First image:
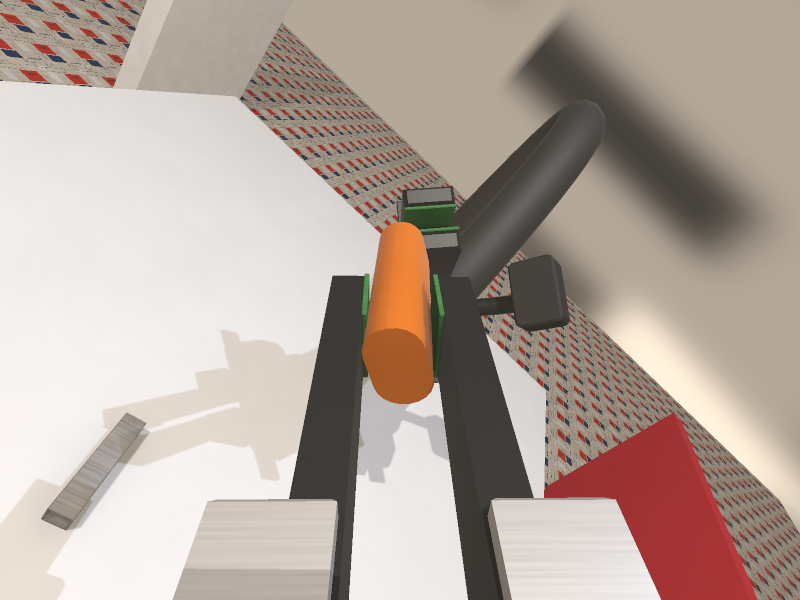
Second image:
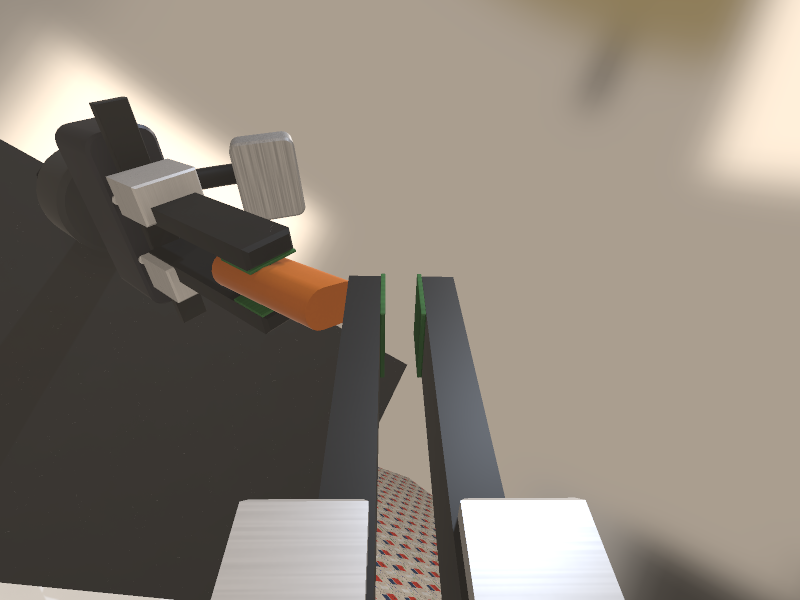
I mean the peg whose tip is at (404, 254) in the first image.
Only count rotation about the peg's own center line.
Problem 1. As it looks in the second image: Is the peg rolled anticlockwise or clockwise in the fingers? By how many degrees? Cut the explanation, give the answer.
15° clockwise

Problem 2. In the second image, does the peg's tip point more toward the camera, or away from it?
Toward
